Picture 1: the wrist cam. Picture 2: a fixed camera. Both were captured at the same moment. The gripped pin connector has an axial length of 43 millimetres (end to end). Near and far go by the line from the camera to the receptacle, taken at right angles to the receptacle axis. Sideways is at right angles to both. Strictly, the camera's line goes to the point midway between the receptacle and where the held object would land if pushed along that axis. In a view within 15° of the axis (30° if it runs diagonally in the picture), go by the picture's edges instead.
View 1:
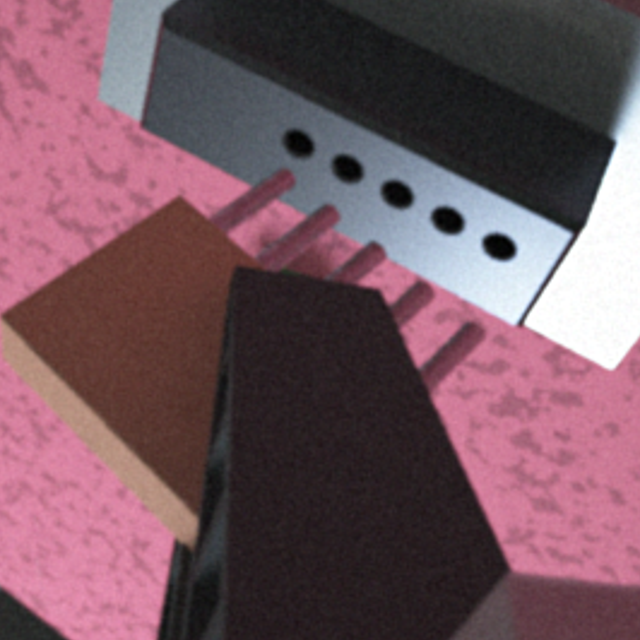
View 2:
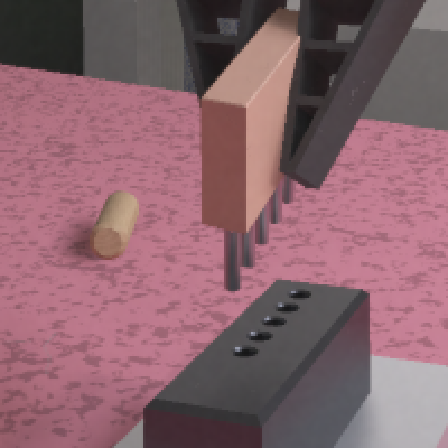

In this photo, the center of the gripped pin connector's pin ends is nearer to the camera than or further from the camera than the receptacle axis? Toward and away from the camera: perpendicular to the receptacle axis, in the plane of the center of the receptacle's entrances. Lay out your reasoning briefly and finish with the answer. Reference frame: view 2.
View 2: leading end at (261, 240), receptacle at (273, 321)
View 1: leading end at (377, 251), receptacle at (397, 194)
Let g be the gap along the axis, d the offset away from view 2's camera, and s the offset to the right in view 2
s ≈ -2.4 mm
In view 2 it looks 15.7 mm out along the axis: 0.93 g + 0.36 d = 15.7
In view 1 it looks 1.7 mm across the axis (right is positive): 0.89 d + 0.45 s = 1.7
Solving: g = 15.7 mm, d = 3.1 mm
Answer: Further
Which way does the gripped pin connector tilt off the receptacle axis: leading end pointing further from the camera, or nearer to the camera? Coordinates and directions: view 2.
Further
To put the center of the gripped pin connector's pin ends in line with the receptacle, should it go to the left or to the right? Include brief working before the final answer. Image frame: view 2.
Leading end at (261, 240), receptacle at (273, 321)
Gap along the axis ≈ 15.6 mm
Pushed straight in, it lands at (262, 315)
Its miss has a component of 11.5 px to the left
Scale that way ≈ 4.87 px/mm
Offset = 11.5 / 4.87 = 2.4 mm
Answer: Right
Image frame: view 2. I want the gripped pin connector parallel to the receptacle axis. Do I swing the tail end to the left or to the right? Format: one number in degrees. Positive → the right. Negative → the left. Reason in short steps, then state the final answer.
Leading end at (261, 240)
30 mm back along its center line: (262, 112)
If it were straight, that would be at (260, 96)
The difference has a component of 2.3 px to the right
At about 4.96 px/mm, that's 2.3 / 4.96 = 0.5 mm
Its tail end leans asin(0.5 / 30) = 1° that way, so its leading end points to the left
Answer: -1
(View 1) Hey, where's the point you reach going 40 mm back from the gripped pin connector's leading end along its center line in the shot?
(145, 444)
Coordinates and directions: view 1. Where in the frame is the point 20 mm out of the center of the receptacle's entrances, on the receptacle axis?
(343, 280)
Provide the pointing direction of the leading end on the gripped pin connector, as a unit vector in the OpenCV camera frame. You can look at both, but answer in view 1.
[0.67, -0.49, 0.57]
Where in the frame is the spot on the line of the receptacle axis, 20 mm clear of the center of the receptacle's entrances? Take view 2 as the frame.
(273, 224)
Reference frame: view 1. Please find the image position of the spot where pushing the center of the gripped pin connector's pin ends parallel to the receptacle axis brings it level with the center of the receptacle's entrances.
(417, 184)
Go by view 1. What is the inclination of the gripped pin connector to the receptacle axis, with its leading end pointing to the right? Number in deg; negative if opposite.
+15
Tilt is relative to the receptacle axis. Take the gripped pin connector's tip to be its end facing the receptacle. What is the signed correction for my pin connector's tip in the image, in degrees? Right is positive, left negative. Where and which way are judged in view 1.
-15°
